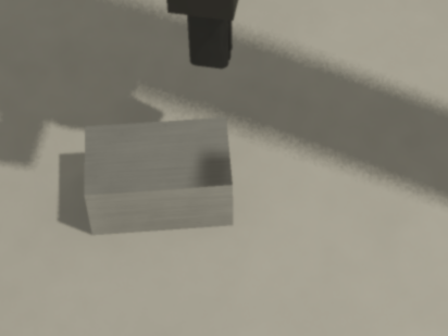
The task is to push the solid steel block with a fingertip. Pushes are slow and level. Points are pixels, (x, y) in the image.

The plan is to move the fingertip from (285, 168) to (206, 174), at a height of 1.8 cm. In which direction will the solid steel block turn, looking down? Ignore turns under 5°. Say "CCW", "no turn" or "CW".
no turn
